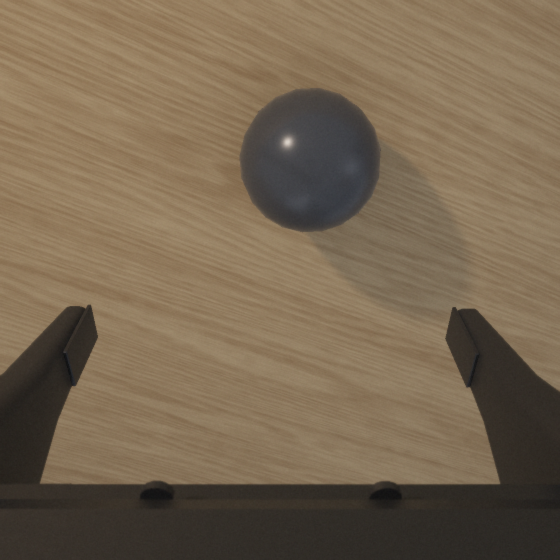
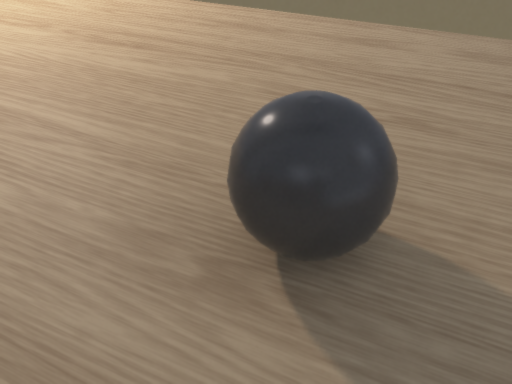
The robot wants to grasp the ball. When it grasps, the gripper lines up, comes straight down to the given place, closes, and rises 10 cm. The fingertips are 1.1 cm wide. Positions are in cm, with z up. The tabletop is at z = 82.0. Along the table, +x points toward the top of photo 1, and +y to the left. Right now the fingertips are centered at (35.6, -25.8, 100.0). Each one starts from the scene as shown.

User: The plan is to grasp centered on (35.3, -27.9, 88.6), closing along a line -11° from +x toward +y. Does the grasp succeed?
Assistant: No.

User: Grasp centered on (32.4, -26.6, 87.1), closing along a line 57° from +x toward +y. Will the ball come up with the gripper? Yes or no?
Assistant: No

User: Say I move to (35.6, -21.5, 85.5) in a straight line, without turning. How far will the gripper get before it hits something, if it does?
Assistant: About 11.5 cm

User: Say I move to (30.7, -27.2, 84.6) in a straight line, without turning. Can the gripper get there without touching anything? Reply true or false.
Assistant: true

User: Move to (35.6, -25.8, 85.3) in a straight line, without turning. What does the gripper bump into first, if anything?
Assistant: The ball

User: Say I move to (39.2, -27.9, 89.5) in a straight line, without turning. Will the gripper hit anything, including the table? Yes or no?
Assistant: No

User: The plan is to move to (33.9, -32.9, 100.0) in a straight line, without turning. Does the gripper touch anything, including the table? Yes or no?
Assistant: No
